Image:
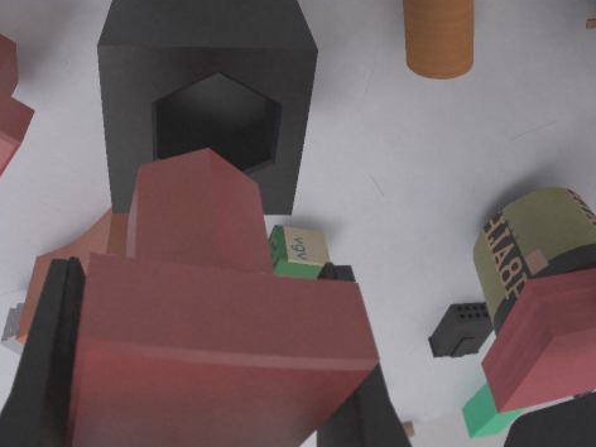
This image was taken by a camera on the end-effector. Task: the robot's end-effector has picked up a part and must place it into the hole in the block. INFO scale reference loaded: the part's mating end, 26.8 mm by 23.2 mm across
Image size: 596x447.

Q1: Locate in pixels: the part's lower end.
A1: [192, 200]
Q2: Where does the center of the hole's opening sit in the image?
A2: [215, 134]
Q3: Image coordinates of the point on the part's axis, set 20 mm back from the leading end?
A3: [195, 279]
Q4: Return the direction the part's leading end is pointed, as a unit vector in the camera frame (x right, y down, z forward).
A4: [-0.03, -0.60, 0.80]
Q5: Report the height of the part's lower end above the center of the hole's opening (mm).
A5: 21.7
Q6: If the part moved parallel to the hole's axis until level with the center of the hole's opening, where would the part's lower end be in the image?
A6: [192, 135]
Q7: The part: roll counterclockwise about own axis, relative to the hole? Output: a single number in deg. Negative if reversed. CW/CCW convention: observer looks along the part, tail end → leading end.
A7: -12
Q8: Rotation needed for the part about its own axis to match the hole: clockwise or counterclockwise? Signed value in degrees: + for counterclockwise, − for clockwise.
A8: 12
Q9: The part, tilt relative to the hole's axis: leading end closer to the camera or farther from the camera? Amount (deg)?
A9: 0 degrees
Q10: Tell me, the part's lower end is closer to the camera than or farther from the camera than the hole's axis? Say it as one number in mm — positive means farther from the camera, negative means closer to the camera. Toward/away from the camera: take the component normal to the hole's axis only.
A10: 0.2
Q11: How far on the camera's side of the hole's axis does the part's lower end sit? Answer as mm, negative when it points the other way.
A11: -0.2
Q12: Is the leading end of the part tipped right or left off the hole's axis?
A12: Left
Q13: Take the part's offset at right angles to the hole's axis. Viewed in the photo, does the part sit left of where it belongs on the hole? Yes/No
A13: Yes
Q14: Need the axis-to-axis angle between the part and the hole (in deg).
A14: 2
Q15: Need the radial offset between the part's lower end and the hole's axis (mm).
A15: 5.3
